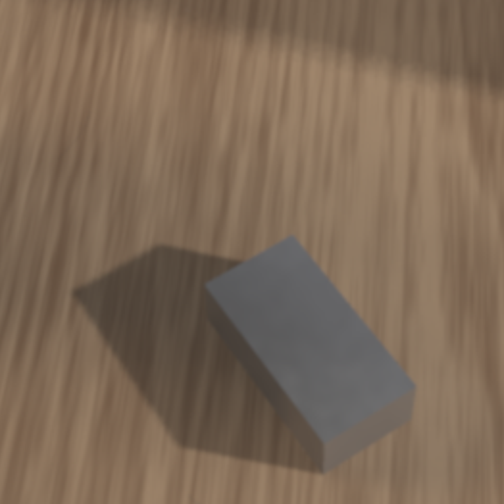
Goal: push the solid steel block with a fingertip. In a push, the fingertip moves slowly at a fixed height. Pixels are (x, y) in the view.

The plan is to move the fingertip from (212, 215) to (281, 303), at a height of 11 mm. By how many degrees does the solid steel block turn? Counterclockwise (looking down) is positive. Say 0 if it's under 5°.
0
